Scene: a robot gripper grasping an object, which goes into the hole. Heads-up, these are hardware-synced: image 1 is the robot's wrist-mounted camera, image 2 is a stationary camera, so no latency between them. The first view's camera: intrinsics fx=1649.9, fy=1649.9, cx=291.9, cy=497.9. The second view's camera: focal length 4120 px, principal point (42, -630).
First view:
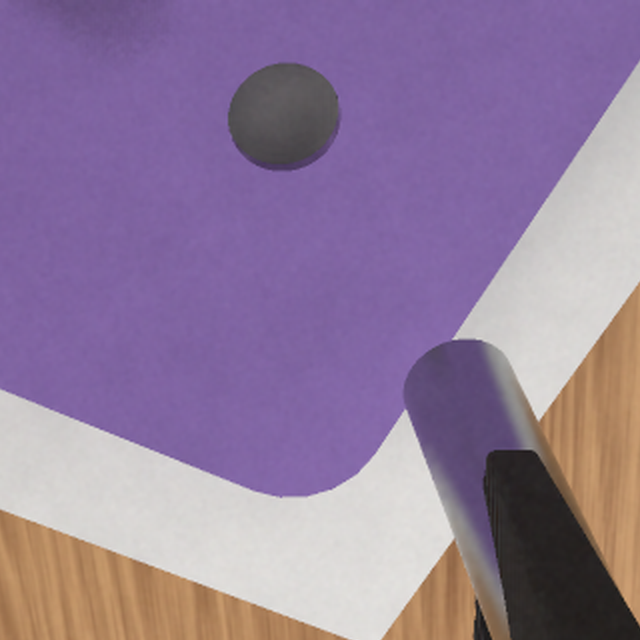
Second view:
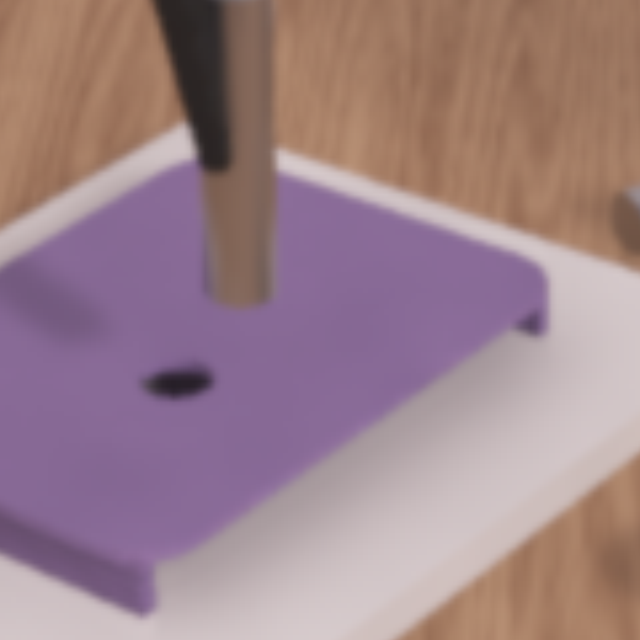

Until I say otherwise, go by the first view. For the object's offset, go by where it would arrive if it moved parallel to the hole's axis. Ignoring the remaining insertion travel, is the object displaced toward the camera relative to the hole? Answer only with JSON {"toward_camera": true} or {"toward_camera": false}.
{"toward_camera": false}
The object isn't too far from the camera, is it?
Yes, it is.
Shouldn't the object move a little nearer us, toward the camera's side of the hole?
Yes
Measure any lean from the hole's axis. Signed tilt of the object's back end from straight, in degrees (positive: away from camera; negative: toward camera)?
+3°
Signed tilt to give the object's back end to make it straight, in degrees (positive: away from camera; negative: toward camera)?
-3°
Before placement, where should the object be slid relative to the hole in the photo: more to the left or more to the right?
It should be slid more to the left.
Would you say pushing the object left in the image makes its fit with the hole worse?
No
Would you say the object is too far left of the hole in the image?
No
